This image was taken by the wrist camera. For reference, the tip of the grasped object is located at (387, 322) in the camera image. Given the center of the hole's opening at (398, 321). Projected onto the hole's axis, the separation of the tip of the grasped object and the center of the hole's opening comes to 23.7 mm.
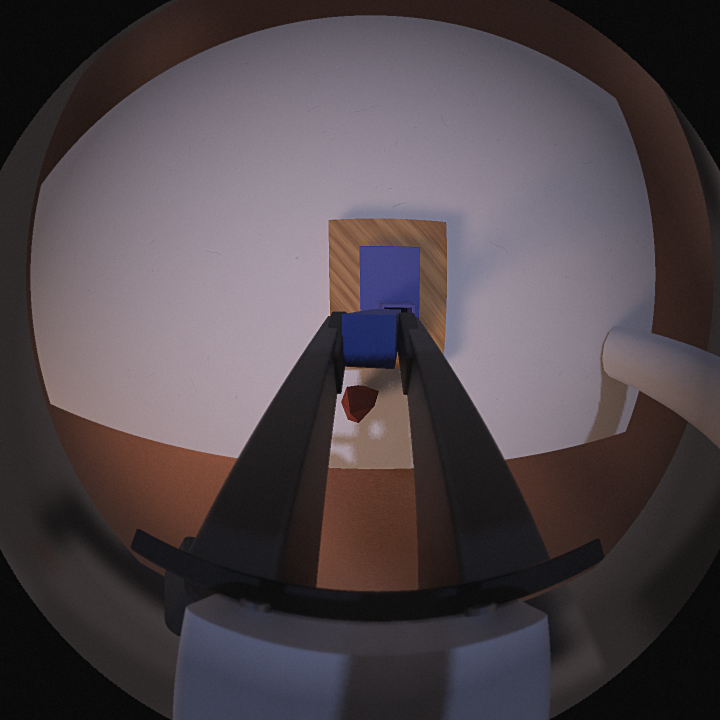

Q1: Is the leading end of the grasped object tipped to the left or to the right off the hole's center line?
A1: right
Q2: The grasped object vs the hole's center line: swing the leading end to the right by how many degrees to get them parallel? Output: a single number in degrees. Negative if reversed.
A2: -8
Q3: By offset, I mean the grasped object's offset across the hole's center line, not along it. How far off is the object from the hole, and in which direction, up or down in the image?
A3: 1.8 mm up
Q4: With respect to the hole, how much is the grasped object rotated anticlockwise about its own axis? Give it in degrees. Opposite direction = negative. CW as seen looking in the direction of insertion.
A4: -1
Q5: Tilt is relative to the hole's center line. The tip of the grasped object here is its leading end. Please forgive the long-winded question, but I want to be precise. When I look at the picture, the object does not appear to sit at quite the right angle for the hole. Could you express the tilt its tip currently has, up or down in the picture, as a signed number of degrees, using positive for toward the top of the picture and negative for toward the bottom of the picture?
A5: -3°
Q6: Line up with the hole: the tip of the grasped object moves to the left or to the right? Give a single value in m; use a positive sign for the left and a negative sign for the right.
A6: -0.0103
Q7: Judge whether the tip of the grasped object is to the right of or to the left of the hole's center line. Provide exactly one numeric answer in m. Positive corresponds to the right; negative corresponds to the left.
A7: -0.0103
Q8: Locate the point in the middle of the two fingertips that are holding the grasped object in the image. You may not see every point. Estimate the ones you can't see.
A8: (372, 328)
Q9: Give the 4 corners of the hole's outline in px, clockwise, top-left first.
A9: (384, 307), (412, 307), (411, 334), (384, 334)
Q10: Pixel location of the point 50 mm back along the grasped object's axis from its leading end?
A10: (379, 330)
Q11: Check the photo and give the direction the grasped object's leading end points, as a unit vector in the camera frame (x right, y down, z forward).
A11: [0.18, -0.22, 0.96]
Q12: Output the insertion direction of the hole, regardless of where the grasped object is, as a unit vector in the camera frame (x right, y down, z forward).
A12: [0.04, -0.28, 0.96]
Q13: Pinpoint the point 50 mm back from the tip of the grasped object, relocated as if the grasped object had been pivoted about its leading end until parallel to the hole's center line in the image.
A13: (394, 336)
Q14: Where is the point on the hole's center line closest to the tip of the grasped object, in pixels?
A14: (402, 325)
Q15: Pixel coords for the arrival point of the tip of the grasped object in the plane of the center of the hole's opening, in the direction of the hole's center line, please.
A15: (384, 318)
